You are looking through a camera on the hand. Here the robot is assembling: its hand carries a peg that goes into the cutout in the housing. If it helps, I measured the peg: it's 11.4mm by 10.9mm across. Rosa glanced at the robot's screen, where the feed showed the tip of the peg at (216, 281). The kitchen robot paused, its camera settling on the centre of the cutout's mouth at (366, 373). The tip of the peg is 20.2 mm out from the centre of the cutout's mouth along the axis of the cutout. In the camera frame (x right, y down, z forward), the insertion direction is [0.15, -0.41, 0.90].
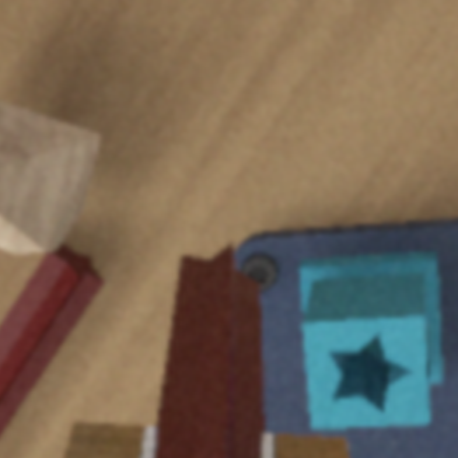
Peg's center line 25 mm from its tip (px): (212, 343)
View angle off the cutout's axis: 21.9°
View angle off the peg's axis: 16.9°
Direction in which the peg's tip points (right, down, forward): [0.04, -0.39, 0.92]
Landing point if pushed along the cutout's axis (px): (234, 238)

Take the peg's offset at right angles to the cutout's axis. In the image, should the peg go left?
No

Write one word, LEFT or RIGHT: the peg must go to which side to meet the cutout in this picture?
RIGHT

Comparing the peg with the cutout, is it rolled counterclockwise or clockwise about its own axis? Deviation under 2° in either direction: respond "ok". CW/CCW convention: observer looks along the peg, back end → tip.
Clockwise

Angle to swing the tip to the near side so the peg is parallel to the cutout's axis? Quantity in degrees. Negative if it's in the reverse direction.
2.8

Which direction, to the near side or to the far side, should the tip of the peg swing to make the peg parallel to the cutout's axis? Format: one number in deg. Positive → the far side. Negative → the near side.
-2.8

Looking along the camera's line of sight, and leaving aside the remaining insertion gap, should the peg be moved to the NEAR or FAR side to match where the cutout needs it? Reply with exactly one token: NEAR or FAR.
FAR

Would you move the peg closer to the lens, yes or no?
No
